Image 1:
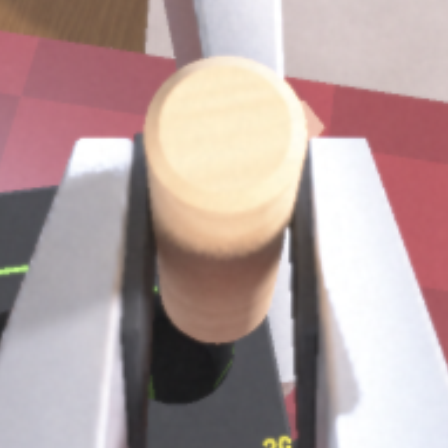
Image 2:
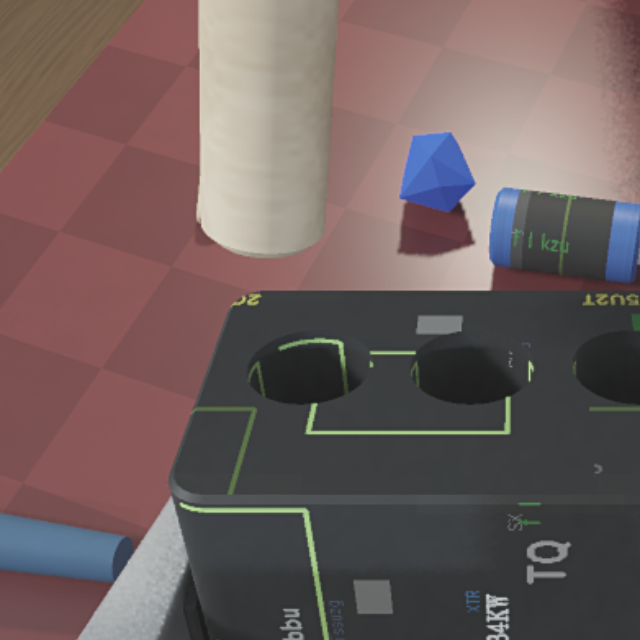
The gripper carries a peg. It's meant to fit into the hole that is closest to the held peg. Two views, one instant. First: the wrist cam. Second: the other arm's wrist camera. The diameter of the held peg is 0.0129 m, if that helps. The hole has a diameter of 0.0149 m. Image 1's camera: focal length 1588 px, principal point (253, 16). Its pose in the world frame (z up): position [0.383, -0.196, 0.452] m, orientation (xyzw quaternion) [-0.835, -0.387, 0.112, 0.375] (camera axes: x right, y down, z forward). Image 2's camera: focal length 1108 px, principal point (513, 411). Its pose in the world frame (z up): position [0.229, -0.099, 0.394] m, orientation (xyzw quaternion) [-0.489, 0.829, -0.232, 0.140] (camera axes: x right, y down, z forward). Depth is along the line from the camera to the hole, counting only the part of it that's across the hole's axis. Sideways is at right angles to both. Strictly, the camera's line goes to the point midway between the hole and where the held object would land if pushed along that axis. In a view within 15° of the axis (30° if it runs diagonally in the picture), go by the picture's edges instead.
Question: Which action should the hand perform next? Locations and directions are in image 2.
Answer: Swing the peg's tail end 9.4° to the left, pivoting on its tip. Shift the peg 2.9 mm to the right and 0.8 mm away from the viewer. Then slide it straight in.

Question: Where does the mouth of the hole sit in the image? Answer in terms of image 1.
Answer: (176, 345)

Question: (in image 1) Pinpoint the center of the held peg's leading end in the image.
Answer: (217, 288)

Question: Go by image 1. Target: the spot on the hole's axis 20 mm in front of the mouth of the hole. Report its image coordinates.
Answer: (198, 300)

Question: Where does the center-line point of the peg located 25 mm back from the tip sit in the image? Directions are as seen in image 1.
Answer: (219, 237)

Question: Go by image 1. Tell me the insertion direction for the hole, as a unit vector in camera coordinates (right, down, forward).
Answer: [-0.17, 0.44, 0.88]

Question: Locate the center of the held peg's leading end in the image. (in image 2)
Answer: (263, 234)

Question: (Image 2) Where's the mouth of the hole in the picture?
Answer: (309, 365)

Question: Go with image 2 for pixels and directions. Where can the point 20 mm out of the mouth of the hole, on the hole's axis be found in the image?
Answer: (288, 217)

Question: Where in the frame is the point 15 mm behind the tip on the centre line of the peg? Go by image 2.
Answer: (267, 100)

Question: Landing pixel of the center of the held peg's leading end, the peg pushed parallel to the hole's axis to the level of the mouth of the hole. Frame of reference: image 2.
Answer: (285, 373)

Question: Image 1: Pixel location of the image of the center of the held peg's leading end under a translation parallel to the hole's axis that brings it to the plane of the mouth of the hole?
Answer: (194, 330)

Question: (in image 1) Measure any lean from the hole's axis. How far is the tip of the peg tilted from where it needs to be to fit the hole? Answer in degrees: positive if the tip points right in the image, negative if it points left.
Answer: +5.0°
